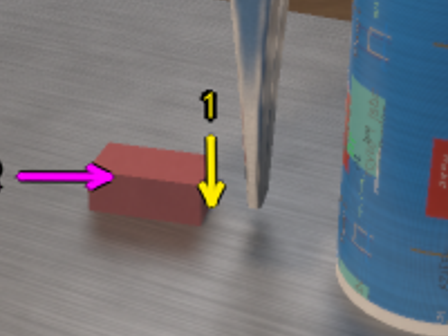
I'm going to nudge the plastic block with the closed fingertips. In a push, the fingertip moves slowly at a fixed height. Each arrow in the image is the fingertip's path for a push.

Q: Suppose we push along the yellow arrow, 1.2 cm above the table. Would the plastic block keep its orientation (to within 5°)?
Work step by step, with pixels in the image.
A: The push goes from [210, 138] to [211, 203].
In the image, it goes mostly down.
The center of mass is at [153, 183]. Projected to the push's height, it's at [153, 174].
The push's line passes right of the center of mass.
Pushing down, right of the center of mass, turns it clockwise.
Answer: No.
